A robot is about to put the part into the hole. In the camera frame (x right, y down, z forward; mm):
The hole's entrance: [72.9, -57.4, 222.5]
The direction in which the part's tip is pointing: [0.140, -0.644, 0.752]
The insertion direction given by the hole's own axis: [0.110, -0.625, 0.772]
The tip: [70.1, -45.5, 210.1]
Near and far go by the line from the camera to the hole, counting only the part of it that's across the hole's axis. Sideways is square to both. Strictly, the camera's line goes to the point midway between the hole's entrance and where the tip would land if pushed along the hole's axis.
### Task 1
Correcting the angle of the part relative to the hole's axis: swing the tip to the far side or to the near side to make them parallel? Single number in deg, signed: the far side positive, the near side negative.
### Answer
1
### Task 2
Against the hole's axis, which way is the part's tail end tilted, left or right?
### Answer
left
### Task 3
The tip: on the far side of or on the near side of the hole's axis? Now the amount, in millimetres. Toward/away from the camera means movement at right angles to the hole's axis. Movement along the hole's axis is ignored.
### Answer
far side, 0.9 mm
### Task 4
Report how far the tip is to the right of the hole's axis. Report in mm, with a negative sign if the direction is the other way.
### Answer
-1.4
